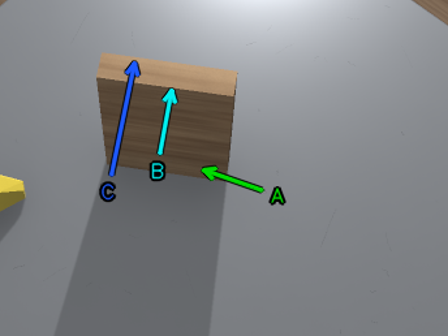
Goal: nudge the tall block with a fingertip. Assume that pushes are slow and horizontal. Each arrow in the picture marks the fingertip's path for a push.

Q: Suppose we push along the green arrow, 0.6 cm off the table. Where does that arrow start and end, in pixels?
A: From (261, 190) to (203, 170)

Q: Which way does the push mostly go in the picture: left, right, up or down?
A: left

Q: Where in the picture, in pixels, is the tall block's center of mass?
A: (167, 121)

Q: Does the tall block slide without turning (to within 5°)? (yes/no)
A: yes
